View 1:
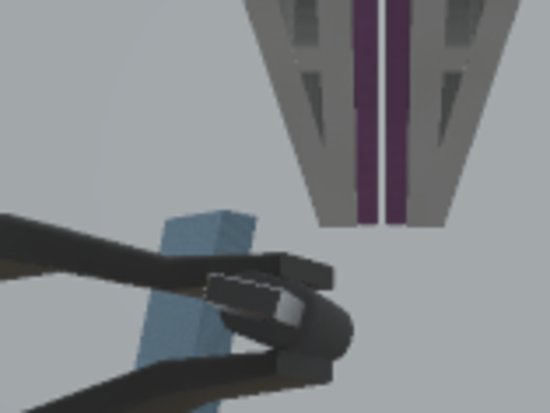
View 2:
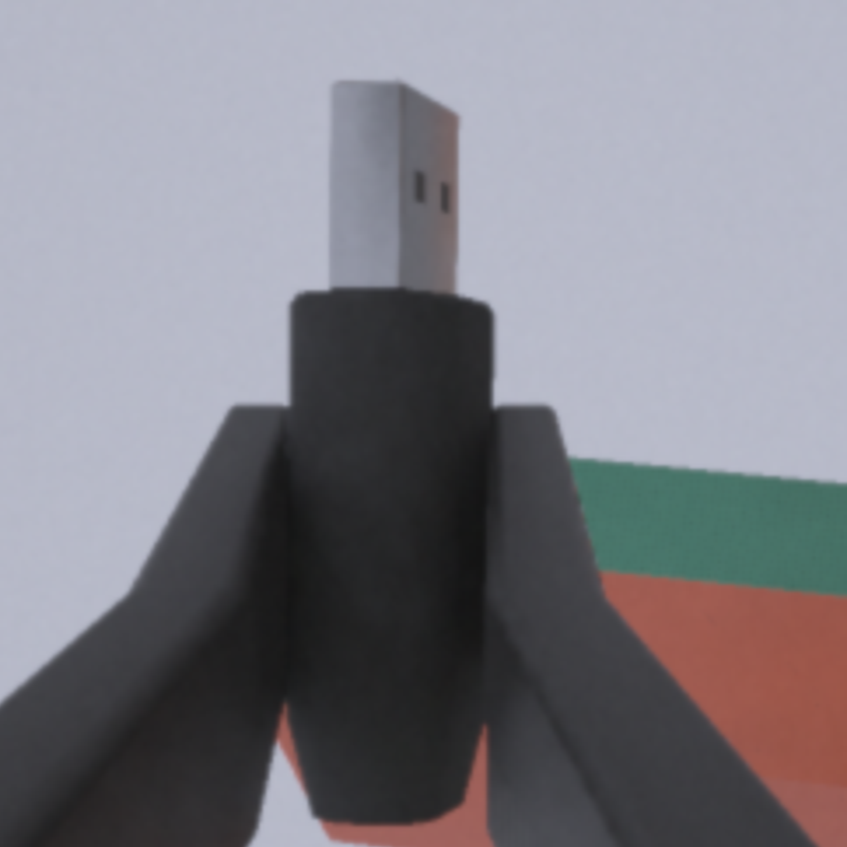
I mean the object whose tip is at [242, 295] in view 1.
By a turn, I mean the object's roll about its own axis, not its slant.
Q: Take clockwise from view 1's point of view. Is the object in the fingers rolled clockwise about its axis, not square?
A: Yes
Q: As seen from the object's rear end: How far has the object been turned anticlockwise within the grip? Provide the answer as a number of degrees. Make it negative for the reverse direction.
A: 14
